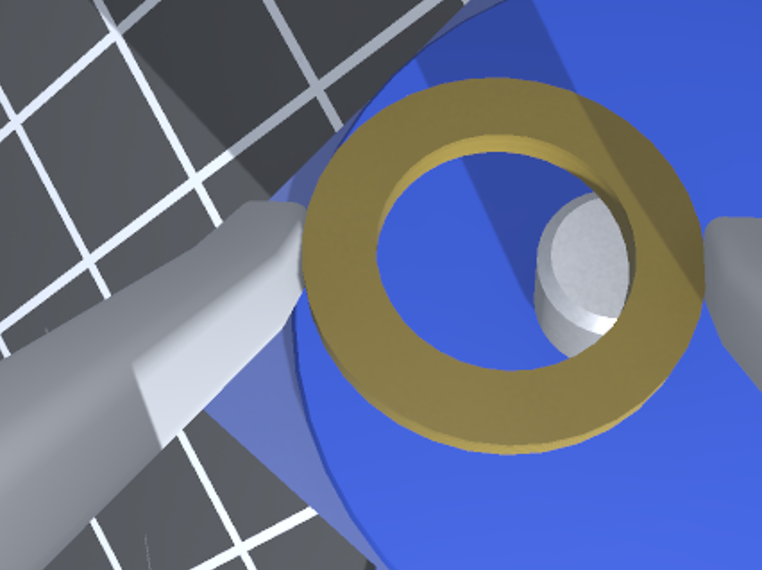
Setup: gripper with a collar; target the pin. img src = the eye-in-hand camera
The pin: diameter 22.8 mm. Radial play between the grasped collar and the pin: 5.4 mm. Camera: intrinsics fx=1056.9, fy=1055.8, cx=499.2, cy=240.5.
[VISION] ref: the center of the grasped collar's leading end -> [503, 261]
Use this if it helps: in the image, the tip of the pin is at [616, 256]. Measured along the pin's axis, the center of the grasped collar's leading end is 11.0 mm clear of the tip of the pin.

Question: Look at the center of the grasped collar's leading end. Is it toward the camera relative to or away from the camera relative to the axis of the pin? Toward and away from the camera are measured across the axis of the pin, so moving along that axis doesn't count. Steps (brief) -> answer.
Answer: Leading end at [503, 261], pin at [616, 256]
Gap along the axis ≈ 11.0 mm
Pushed straight on, it lands at [504, 288]
Its miss has a component of 47.5 px toward the camera
Scale that way ≈ 6.57 px/mm
Offset = 47.5 / 6.57 = 7.2 mm
=> Toward

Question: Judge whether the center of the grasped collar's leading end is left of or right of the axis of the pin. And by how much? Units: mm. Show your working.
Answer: Leading end at [503, 261], pin at [616, 256]
Gap along the axis ≈ 11.0 mm
Pushed straight on, it lands at [504, 288]
Its miss has a component of 106.7 px left
Scale that way ≈ 7.01 px/mm
Offset = 106.7 / 7.01 = 15.2 mm
=> Left, 15.2 mm

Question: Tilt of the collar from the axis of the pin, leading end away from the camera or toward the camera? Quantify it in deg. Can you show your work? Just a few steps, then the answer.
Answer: Leading end at [503, 261]
10 mm back along its center line: [512, 227]
If it were straight, that would be at [503, 233]
The difference has a component of 7.0 px away from the camera
At about 7.49 px/mm, that's 7.0 / 7.49 = 0.9 mm
Its rear end leans asin(0.9 / 10) = 5° that way, so its leading end points toward the camera
=> Toward, 5°

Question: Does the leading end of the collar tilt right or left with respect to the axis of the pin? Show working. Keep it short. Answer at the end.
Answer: Leading end at [503, 261]
10 mm back along its center line: [512, 227]
If it were straight, that would be at [503, 233]
The difference has a component of 7.3 px right
At about 8.06 px/mm, that's 7.3 / 8.06 = 0.9 mm
Its rear end leans asin(0.9 / 10) = 5° that way, so its leading end points left
=> Left

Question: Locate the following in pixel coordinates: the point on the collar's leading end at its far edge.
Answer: [529, 99]

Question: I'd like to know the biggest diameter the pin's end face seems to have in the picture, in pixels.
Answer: 131 px

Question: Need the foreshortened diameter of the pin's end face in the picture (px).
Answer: 120 px

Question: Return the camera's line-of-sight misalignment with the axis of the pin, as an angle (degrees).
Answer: 21°

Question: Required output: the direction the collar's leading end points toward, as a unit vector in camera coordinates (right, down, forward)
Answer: [-0.10, 0.44, 0.89]

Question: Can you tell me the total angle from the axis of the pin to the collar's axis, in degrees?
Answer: 7°
